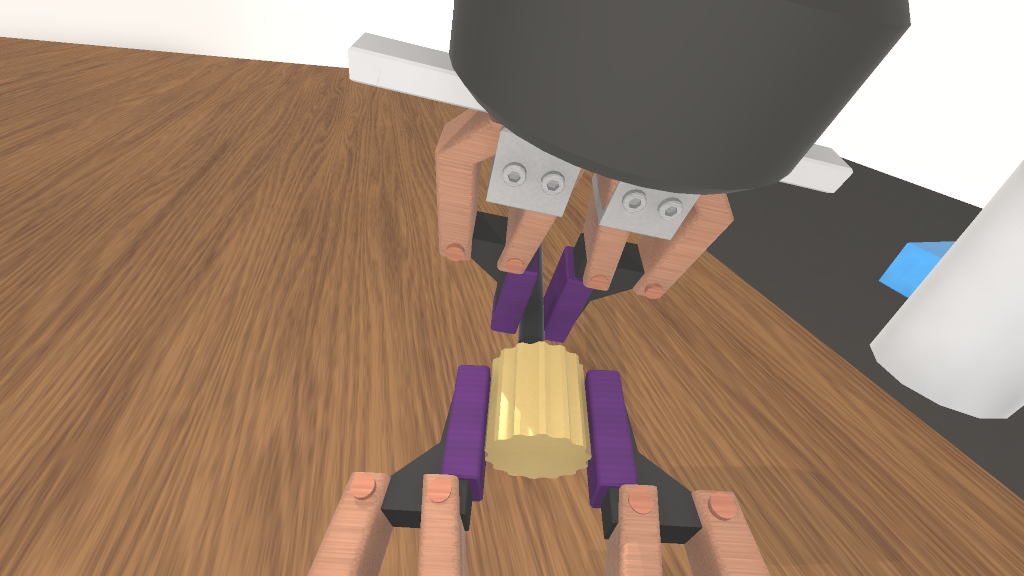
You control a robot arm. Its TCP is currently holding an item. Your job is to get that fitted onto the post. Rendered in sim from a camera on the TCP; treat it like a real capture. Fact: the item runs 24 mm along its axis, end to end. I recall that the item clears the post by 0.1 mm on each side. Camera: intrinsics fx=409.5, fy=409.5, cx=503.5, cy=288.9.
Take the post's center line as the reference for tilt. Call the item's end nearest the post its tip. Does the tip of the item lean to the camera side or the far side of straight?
It leans to the camera side, by 5°.
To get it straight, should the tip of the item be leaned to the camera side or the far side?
Lean it 5° to the far side.
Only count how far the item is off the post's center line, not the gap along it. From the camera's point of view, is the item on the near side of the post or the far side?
The near side.
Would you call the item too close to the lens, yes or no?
Yes
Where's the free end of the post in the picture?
x=531, y=345
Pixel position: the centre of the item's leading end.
x=537, y=369
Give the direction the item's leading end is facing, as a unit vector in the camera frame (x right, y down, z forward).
[0.06, -0.70, 0.71]
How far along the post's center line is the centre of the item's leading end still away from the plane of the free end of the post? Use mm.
9 mm
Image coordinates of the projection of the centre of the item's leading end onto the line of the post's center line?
x=530, y=370
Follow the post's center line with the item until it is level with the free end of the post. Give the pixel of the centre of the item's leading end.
x=537, y=343
